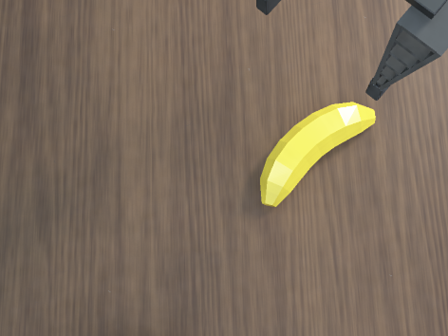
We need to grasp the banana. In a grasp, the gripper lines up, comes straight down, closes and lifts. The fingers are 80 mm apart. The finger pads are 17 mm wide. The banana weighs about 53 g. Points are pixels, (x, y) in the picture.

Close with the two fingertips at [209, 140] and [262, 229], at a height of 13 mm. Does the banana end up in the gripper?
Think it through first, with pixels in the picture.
Way in: clear.
Between the pads: nothing. They close 7 mm to the side of it.
Answer: No.
